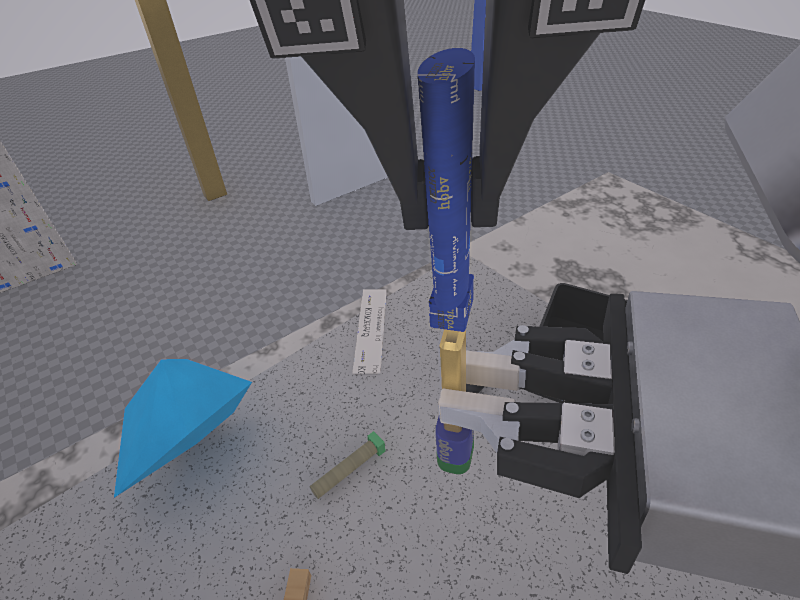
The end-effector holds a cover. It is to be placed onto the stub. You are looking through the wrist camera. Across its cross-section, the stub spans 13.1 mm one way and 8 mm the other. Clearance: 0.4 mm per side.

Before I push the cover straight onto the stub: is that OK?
Yes. It's lined up and straight, so push it straight on.
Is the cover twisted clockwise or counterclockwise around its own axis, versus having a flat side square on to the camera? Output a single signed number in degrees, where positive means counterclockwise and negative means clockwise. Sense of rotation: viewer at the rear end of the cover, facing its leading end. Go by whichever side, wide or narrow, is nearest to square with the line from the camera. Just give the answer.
-12
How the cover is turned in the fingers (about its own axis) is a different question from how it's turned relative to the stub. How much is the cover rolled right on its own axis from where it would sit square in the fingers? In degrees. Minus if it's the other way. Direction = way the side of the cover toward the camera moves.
-12
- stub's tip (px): [453, 333]
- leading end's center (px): [452, 312]
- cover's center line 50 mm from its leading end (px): [449, 184]
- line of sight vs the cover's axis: 46°
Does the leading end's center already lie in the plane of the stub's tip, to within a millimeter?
no
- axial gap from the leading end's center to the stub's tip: 10.5 mm
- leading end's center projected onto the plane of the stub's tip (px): [452, 333]
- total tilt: 0°
